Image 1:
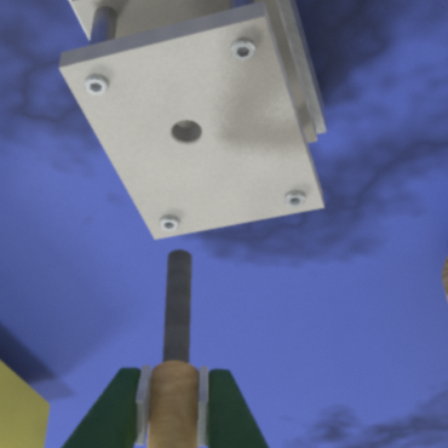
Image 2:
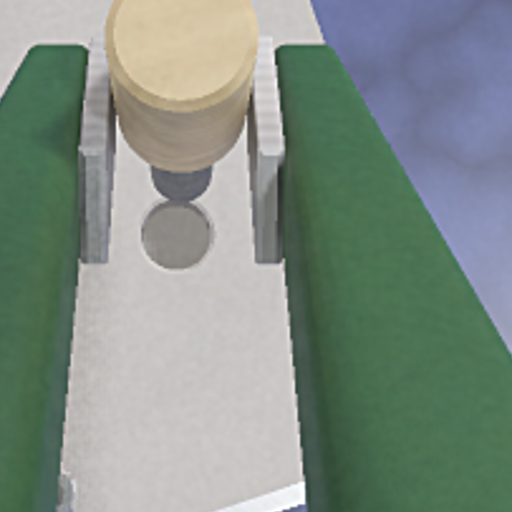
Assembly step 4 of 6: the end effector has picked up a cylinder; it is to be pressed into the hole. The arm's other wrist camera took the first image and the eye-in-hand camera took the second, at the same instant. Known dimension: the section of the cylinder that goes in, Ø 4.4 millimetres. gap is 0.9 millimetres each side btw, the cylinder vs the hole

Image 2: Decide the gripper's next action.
It's lined up and straight, so slide it straight in.
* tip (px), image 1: [179, 256]
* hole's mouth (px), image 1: [186, 132]
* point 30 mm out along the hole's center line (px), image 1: [182, 247]
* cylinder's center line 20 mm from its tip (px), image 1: [176, 351]
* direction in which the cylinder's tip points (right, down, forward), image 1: [0.03, -0.76, 0.65]
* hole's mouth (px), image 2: [176, 234]
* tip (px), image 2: [181, 172]
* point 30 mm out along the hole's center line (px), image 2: [174, 180]
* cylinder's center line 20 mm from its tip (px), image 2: [181, 120]
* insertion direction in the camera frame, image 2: [0.00, 0.31, 0.95]
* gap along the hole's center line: 31.7 mm
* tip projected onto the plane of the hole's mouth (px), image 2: [181, 230]
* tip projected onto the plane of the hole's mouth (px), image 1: [184, 133]
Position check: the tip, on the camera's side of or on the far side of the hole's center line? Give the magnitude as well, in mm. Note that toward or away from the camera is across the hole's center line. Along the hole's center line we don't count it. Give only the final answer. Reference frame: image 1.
0.3 mm to the far side
